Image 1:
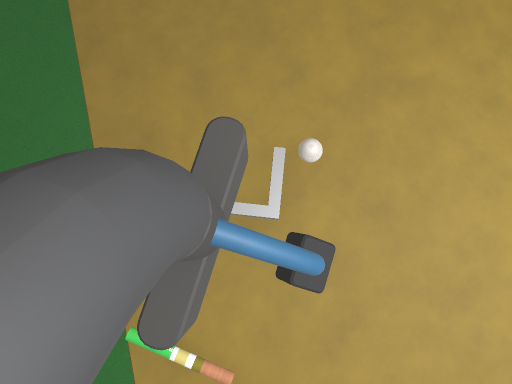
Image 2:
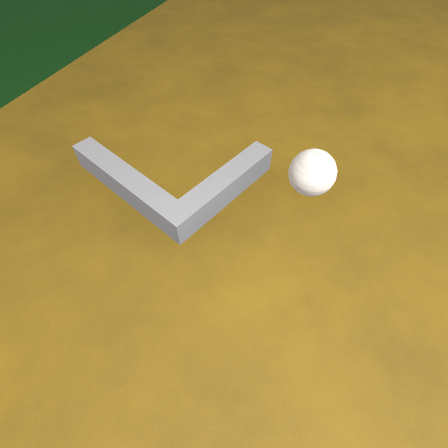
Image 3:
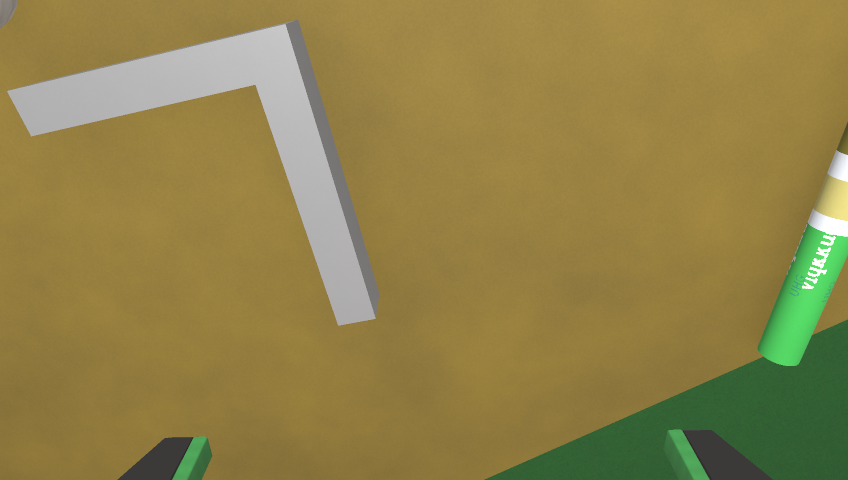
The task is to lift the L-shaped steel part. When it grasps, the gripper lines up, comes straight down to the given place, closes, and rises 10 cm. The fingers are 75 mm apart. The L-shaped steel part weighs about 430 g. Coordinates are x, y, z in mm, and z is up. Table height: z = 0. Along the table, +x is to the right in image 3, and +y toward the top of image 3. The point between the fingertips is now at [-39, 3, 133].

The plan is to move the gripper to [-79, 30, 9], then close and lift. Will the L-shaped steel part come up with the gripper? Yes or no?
Yes

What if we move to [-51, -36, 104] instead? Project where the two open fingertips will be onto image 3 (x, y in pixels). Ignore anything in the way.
[231, 470] and [538, 466]

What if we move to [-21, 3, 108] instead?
[342, 351] and [706, 345]

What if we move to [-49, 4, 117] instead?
[186, 375] and [579, 369]

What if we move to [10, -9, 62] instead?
[472, 289] and [731, 285]

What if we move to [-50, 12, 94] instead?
[215, 281] and [553, 275]

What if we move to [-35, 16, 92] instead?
[284, 259] and [621, 252]

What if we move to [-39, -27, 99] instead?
[280, 426] and [586, 421]
